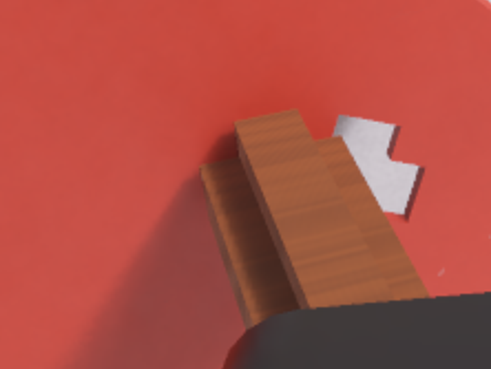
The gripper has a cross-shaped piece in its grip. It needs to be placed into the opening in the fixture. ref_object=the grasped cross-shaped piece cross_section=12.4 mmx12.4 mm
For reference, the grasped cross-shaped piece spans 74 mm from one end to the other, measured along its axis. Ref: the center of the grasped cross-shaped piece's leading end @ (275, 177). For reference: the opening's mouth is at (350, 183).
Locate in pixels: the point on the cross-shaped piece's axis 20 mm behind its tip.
(327, 294)
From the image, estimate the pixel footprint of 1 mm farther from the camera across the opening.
9.7
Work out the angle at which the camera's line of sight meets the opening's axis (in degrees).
27.4°
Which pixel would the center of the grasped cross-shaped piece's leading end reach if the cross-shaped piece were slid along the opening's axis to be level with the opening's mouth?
(274, 174)
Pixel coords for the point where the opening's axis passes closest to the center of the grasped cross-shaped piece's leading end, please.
(351, 186)
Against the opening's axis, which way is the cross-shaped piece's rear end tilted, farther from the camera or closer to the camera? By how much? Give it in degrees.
Farther, 3.3°
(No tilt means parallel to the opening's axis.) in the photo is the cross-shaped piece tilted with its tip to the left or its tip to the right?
left
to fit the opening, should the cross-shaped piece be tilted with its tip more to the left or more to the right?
right
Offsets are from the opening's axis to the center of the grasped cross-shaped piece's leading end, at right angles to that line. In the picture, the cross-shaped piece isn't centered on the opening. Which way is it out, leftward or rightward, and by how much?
Leftward, 5.9 mm
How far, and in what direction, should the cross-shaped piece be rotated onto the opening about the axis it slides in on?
23.4 degrees clockwise
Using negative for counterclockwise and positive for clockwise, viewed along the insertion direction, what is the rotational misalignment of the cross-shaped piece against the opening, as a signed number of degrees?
-23.4°
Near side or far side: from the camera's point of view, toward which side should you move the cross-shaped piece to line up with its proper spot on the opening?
Far side
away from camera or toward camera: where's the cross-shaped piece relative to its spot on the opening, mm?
toward camera, 3.6 mm
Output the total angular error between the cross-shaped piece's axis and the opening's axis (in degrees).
4.1°
